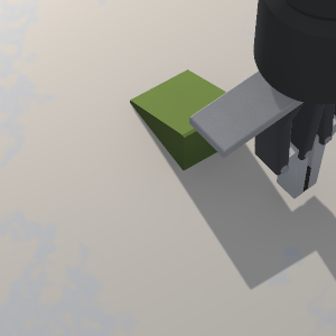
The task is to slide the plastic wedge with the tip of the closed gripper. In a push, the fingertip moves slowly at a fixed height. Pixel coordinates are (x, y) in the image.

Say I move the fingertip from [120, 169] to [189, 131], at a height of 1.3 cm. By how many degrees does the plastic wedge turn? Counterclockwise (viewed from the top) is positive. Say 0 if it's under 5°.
13
